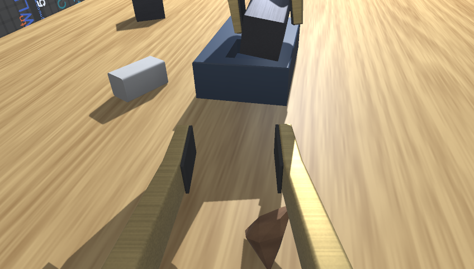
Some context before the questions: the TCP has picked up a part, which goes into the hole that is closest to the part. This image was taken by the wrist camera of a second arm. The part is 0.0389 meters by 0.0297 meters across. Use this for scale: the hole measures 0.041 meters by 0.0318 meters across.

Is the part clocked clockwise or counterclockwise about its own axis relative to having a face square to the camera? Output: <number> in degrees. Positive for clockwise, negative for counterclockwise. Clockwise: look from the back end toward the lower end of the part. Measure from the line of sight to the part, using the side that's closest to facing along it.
+5
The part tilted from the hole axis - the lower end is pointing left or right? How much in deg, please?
left, 7°
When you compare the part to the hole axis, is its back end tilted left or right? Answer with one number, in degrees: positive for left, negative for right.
-7
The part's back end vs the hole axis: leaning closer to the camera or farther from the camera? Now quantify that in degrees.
closer, 13°
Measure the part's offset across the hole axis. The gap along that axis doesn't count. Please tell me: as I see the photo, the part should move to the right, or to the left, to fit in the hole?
To the left
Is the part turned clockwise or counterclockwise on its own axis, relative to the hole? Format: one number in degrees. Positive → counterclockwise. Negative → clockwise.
0
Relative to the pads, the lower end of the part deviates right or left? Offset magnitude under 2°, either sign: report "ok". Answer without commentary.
left
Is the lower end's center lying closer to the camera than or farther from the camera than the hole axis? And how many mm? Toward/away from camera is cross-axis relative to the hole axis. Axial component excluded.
closer, 8.2 mm
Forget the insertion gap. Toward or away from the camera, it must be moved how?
Away from the camera
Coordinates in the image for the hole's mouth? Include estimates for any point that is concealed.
(250, 48)
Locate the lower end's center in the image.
(263, 43)
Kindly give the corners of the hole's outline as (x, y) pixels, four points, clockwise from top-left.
(236, 39), (272, 40), (265, 59), (225, 57)
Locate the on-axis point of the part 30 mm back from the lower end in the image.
(269, 7)
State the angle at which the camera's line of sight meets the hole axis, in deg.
69°
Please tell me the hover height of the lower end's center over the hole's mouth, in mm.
7.3 mm
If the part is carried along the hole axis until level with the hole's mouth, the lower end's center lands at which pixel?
(263, 52)
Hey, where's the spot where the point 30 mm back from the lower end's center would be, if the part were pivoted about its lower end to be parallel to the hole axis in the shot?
(263, 3)
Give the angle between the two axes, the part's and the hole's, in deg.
15°
